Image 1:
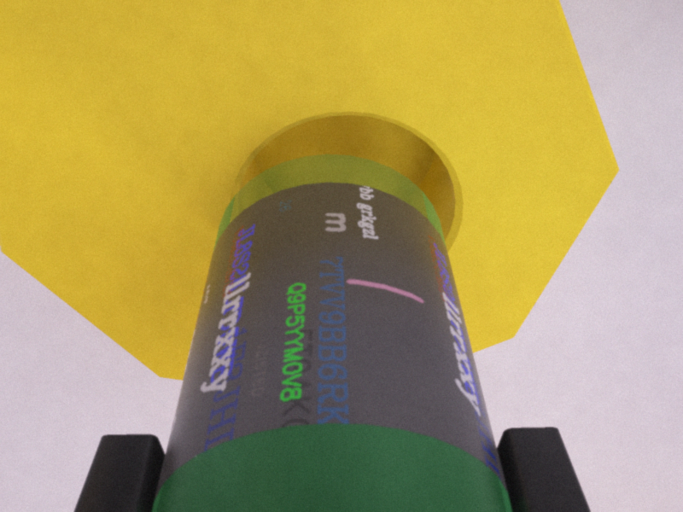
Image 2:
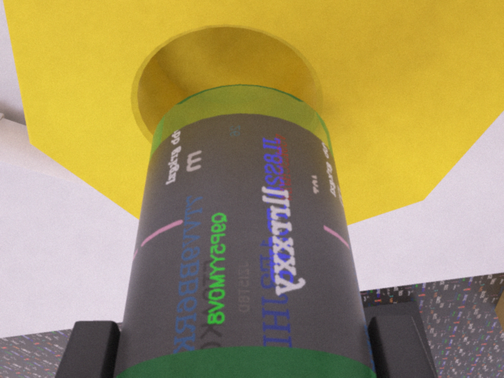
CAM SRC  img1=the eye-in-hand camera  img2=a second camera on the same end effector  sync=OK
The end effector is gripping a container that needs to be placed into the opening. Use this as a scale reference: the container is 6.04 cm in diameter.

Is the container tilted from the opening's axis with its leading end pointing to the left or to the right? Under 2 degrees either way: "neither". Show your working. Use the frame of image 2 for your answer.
Leading end at (241,151)
50 mm back along its center line: (243,285)
If it were straight, that would be at (244,284)
The difference has a component of 0.9 px to the left
At about 3.67 px/mm, that's 0.9 / 3.67 = 0.2 mm
Its rear end leans asin(0.2 / 50) = 0° that way
Final answer: neither
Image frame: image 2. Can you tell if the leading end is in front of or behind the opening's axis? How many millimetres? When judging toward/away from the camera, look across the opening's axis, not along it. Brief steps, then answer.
Image 2: leading end at (241,151), opening at (227,111)
Image 1: leading end at (330,248), opening at (346,218)
Let g be the gap along the axis, d the offset away from image 2's camera, and s the offset to the right in image 2
s ≈ 4.8 mm
In image 2 it looks 13.5 mm out along the axis: 0.66 g + 0.76 d - 0.02 s = 13.5
In image 1 it looks 7.9 mm out along the axis: 0.59 g - 0.81 d - 0.04 s = 7.9
Solving: g = 17.5 mm, d = 2.7 mm
Final answer: Behind, 2.7 mm
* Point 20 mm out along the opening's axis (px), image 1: (348,262)
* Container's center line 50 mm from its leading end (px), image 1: (331,399)
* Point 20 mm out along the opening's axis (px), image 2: (227,151)
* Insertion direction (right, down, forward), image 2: [-0.03, -0.78, 0.63]
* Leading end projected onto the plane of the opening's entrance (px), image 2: (241,117)
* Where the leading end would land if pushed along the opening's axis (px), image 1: (330,210)
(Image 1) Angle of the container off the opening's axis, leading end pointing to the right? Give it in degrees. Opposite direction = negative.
0
